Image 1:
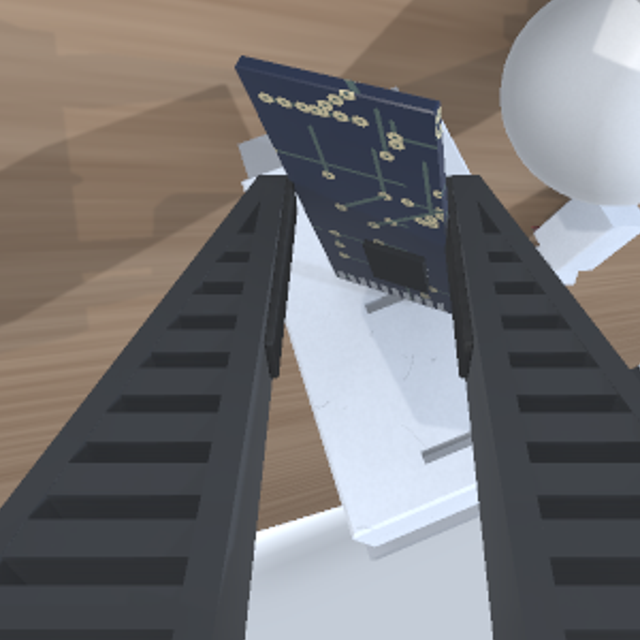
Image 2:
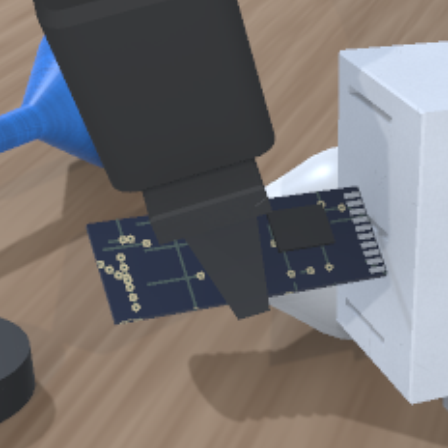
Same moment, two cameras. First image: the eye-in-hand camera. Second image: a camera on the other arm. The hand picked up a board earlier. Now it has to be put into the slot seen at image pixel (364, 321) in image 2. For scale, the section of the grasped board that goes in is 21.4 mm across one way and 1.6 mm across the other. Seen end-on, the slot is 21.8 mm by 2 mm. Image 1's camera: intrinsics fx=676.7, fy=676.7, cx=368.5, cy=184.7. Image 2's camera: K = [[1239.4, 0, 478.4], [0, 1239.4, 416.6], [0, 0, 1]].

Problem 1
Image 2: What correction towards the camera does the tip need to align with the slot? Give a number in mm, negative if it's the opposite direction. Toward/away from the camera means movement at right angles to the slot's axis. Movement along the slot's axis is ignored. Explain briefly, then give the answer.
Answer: Image 2: tip at (371, 230), slot at (364, 321)
Image 1: tip at (394, 291), slot at (372, 170)
Let g be the gap along the axis, d the offset away from image 2's camera, and s the offset downward in image 2
s ≈ -19.7 mm
In image 2 it looks -5.4 mm out along the axis: 0.93 g + 0.37 d + 0.01 s = -5.4
In image 1 it looks -0.5 mm across the axis (right is positive): 0.78 d - 0.63 s = -0.5
Solving: g = 1.0 mm, d = -16.6 mm
So: -16.6

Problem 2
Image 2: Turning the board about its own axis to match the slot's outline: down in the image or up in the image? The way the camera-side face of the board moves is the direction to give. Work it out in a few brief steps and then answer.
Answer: Across its tip, its midline runs from (356, 187) to (387, 275)
Matched to the slot, that would run from (351, 212) to (393, 250)
So it's rolled about 41° down in the image
So: up

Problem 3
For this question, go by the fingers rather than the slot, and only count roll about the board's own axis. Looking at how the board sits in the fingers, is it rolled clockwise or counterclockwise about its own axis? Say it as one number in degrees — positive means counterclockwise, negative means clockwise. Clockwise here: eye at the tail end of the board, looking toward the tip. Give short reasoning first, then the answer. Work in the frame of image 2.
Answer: Across its tip, its midline runs from (356, 187) to (387, 275)
Square in the fingers, that would run from (352, 198) to (391, 264)
So it's rolled about 21° clockwise
So: -21

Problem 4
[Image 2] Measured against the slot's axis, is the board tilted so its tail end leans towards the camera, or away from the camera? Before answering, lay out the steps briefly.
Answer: If it were straight, the board would be seen about 67° from end-on
It's seen about 66° from end-on
Its tail end leans 67 - 66 = 1° towards the camera, so its tip points away from the camera
So: towards

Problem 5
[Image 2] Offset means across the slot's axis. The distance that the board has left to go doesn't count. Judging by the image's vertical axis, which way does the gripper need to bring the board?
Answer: Down

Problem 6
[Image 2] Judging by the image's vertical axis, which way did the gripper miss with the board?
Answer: Up
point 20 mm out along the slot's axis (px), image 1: (360, 109)
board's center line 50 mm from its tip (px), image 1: (348, 135)
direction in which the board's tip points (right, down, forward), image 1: [0.14, 0.48, 0.87]
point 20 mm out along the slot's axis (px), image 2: (283, 336)
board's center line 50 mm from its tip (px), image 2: (148, 266)
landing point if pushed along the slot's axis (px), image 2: (376, 230)
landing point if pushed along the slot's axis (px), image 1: (395, 293)
